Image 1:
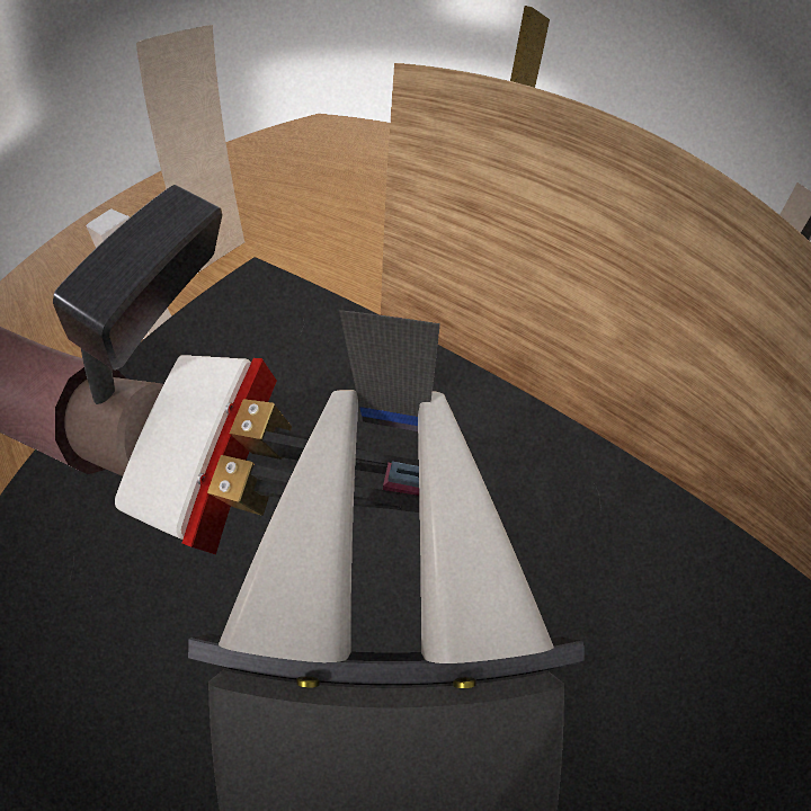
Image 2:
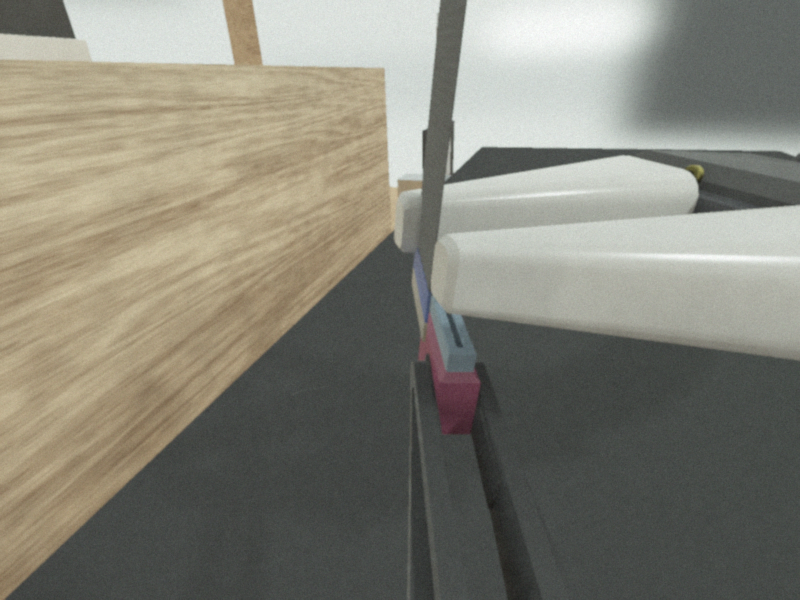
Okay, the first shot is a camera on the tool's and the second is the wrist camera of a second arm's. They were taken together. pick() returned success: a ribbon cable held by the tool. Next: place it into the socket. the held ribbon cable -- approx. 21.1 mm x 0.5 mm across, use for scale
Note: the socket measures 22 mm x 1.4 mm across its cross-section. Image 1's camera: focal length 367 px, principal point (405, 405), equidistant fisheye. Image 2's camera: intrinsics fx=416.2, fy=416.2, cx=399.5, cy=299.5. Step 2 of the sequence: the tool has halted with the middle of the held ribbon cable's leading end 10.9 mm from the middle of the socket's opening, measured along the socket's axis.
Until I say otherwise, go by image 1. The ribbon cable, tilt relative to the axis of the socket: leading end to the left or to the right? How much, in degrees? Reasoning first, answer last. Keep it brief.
Leading end at (394, 426)
50 mm back along its center line: (388, 321)
If it were straight, that would be at (401, 322)
The difference has a component of 12.6 px to the left
At about 4.83 px/mm, that's 12.6 / 4.83 = 2.6 mm
Its rear end leans asin(2.6 / 50) = 3° that way, so its leading end points to the right
Final answer: right, 3°

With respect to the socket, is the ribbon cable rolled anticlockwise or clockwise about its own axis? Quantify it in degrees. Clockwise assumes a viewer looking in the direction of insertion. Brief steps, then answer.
Across its leading end, its midline runs from (364, 421) to (426, 432)
Matched to the socket, that would run from (364, 421) to (426, 432)
So it's rolled about 0°
Final answer: 0°

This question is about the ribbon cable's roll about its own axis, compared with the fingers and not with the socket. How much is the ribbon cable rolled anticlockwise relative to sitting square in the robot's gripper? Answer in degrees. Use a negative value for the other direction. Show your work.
Across its leading end, its midline runs from (364, 421) to (426, 432)
Square in the fingers, that would run from (363, 426) to (426, 426)
So it's rolled about 11° clockwise
Final answer: -11

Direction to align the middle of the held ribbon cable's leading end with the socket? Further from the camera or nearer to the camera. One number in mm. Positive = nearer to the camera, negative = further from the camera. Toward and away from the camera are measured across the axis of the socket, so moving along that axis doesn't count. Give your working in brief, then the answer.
Image 1: leading end at (394, 426), socket at (428, 476)
Image 2: leading end at (417, 309), socket at (451, 320)
Let g be the gap along the axis, d the offset away from image 1's camera, and s the offset to the right in image 1
s ≈ -14.1 mm
In image 1 it looks 11.2 mm out along the axis: 0.32 g + 0.93 d + 0.17 s = 11.2
In image 2 it looks 1.2 mm out along the axis: 0.87 g - 0.13 d + 0.48 s = 1.2
Solving: g = 10.8 mm, d = 10.9 mm
Final answer: 10.9
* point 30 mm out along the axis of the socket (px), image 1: (441, 442)
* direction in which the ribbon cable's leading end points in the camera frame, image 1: [0.00, 0.48, 0.87]
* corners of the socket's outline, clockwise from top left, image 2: (441, 299), (446, 299), (464, 346), (457, 346)
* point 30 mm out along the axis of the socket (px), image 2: (469, 196)
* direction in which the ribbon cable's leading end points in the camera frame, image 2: [-0.07, 0.85, 0.51]
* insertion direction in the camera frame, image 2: [-0.07, 0.88, 0.47]
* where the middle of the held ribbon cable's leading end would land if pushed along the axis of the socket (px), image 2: (413, 354)
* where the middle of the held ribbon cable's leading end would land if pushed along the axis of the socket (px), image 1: (394, 439)
